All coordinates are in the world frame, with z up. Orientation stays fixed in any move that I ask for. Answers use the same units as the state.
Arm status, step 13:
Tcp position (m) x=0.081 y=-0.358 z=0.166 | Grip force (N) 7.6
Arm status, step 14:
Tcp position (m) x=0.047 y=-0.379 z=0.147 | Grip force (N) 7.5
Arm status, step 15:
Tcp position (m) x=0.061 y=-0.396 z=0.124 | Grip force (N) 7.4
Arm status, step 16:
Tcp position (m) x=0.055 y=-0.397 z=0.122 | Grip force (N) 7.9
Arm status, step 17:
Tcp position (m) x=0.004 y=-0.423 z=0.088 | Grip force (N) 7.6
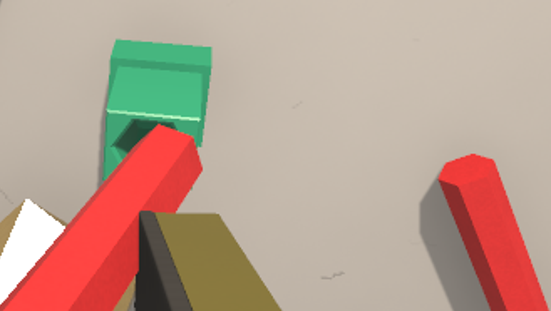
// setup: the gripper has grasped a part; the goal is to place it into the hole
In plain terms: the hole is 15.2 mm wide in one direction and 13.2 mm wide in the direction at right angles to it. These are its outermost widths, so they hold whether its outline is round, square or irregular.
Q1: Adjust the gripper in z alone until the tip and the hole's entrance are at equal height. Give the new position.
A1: x=0.004 y=-0.423 z=0.067
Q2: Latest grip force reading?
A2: 7.6 N
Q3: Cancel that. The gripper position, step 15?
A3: x=0.061 y=-0.396 z=0.124
